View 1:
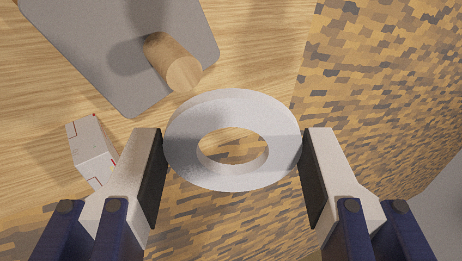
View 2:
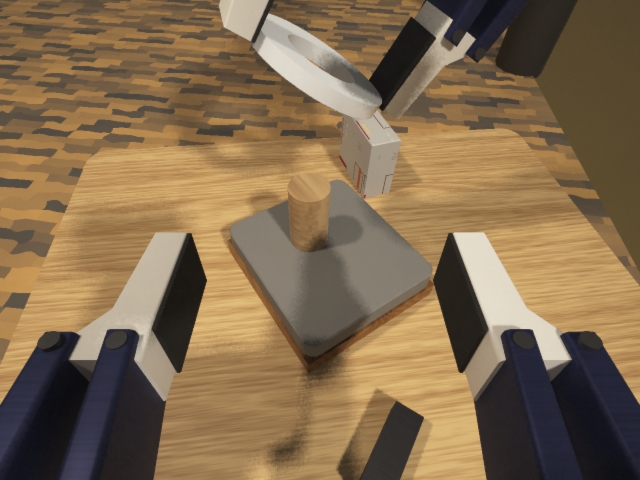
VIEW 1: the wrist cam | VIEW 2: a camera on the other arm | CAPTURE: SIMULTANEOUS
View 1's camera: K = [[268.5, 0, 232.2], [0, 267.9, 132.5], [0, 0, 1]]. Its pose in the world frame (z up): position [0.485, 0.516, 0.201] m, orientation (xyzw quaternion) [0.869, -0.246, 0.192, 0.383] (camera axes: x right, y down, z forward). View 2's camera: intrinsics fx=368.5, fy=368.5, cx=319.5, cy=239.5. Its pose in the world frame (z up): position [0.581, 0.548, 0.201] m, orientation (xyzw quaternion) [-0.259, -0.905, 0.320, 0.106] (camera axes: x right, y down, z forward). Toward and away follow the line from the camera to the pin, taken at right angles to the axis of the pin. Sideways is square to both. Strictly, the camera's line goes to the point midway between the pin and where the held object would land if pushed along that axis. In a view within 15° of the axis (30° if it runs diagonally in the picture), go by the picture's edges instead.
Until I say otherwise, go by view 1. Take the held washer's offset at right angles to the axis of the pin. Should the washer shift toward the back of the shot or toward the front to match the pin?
Toward the front

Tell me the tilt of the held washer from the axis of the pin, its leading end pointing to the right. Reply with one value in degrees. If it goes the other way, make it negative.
28

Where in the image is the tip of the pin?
[185, 75]

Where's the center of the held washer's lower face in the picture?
[232, 142]

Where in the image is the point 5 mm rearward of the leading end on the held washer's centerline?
[232, 150]

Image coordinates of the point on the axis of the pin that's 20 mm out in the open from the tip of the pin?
[200, 91]

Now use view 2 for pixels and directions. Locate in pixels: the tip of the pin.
[309, 186]

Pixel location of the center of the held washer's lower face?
[314, 73]

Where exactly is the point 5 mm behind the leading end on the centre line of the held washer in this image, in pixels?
[320, 62]

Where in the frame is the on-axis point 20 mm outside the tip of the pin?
[309, 156]

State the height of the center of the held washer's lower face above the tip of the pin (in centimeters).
5.8 cm

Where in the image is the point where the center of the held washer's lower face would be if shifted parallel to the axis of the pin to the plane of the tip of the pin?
[312, 179]

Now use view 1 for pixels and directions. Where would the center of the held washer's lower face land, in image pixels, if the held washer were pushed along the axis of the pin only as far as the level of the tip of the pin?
[181, 84]
